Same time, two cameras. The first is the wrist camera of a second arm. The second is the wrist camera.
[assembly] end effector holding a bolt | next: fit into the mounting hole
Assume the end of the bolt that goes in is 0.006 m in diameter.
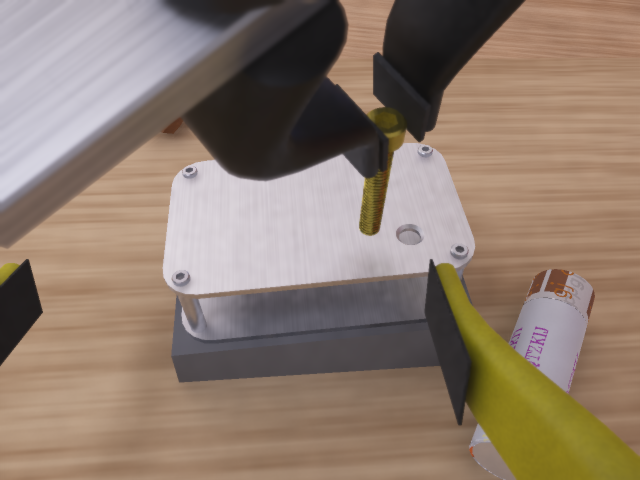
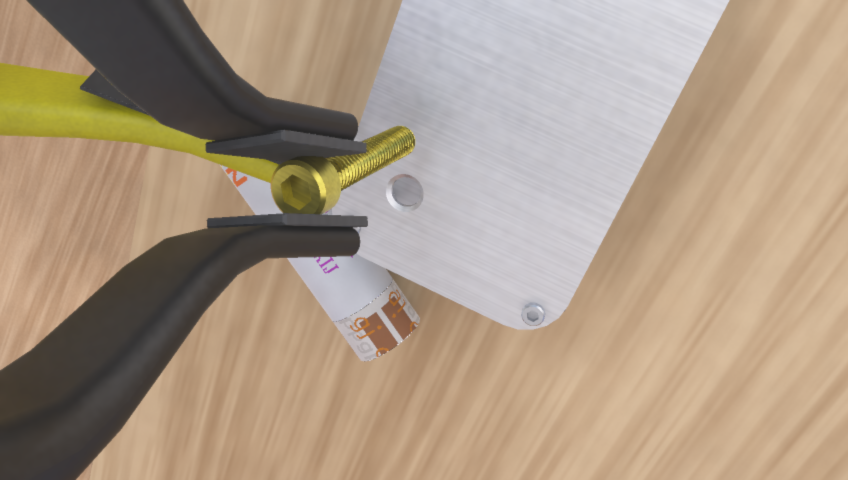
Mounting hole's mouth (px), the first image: (410, 234)
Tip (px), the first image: (369, 227)
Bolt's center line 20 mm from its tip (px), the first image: (376, 178)
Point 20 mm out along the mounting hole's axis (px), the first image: (417, 183)
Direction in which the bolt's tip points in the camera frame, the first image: [-0.02, 0.57, 0.82]
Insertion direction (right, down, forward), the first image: [0.03, 0.65, 0.76]
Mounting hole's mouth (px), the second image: (404, 193)
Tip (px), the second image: (401, 140)
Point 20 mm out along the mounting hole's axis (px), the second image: (373, 222)
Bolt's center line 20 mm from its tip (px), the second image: (354, 163)
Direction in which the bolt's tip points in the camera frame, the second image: [0.37, -0.32, 0.88]
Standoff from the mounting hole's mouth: 7.8 mm
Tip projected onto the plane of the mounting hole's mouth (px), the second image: (413, 132)
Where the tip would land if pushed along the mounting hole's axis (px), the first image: (368, 246)
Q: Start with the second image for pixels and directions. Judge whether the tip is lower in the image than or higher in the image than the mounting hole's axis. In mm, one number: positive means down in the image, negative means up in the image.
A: -12.7
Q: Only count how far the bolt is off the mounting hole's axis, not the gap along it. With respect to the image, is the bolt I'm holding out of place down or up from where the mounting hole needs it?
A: up
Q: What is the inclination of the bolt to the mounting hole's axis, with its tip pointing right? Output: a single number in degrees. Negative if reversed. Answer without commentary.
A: 6
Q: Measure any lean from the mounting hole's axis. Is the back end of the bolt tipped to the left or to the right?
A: left
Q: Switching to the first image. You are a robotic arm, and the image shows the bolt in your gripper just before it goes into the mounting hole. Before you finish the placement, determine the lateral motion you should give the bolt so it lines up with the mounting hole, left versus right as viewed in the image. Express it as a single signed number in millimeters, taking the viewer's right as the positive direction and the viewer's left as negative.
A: +11.4 mm
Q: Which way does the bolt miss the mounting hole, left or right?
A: left
